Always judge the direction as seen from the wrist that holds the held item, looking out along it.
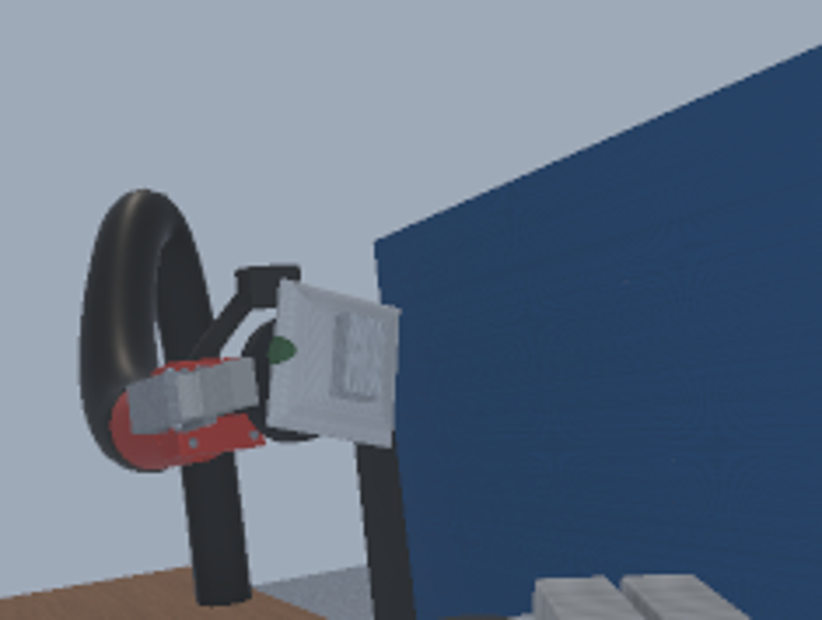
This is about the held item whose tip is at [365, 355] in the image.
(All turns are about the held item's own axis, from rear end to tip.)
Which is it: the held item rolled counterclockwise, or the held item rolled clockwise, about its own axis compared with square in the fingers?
counterclockwise
